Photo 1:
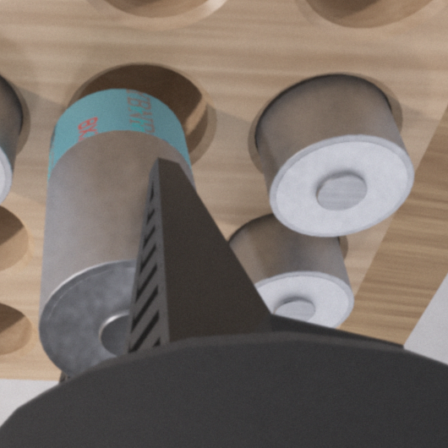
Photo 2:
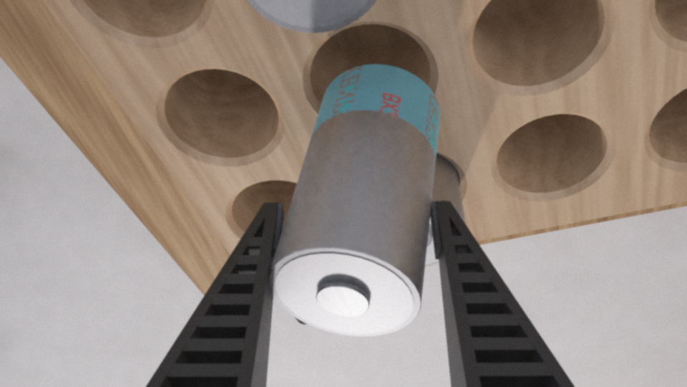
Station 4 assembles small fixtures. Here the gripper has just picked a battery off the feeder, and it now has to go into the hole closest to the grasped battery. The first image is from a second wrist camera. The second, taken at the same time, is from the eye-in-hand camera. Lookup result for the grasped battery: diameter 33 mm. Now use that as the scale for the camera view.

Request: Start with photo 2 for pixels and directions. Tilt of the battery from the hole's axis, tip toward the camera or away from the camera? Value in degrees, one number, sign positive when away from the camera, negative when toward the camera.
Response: 0
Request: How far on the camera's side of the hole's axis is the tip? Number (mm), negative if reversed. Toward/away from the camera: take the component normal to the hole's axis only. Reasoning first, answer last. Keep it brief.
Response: Photo 2: tip at (380,112), hole at (370,81)
Photo 1: tip at (117,149), hole at (140,126)
Let g be the gap along the axis, d the offset away from photo 2's camera, and s the offset to the right in photo 2
s ≈ 2.5 mm
In photo 2 it looks 8.6 mm out along the axis: 0.59 g + 0.81 d - 0.01 s = 8.6
In photo 1 it looks 5.3 mm out along the axis: 0.63 g - 0.27 d + 0.73 s = 5.3
Solving: g = 7.7 mm, d = 5.1 mm
Answer: -5.1
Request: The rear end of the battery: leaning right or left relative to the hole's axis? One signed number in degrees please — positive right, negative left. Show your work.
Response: Tip at (380,112)
50 mm back along its center line: (351,255)
If it were straight, that would be at (388,255)
The difference has a component of 36.5 px left
At about 4.48 px/mm, that's 36.5 / 4.48 = 8.1 mm
Its rear end leans asin(8.1 / 50) = 9° that way, so its tip points right
Answer: -9
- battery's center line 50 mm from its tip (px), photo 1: (128,289)
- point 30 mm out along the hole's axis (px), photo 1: (143,212)
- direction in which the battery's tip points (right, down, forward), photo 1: [-0.03, -0.61, 0.80]
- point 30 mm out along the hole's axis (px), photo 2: (372,154)
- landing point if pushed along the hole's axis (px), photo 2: (379,96)
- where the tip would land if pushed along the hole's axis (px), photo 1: (117,129)
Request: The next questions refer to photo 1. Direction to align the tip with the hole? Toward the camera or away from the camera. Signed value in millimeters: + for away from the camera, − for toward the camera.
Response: -0.8
